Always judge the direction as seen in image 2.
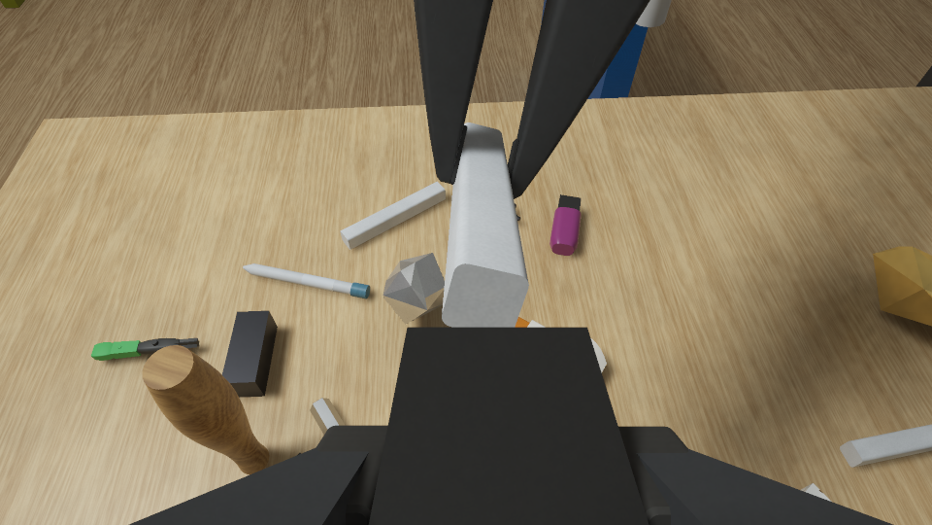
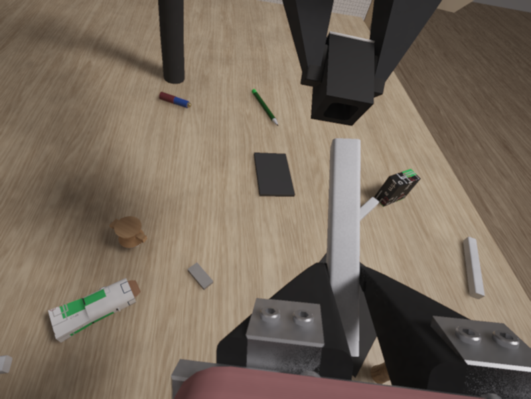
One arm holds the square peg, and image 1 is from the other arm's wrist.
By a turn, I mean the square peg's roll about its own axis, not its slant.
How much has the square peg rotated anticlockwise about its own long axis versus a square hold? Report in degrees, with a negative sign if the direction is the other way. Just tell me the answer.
0
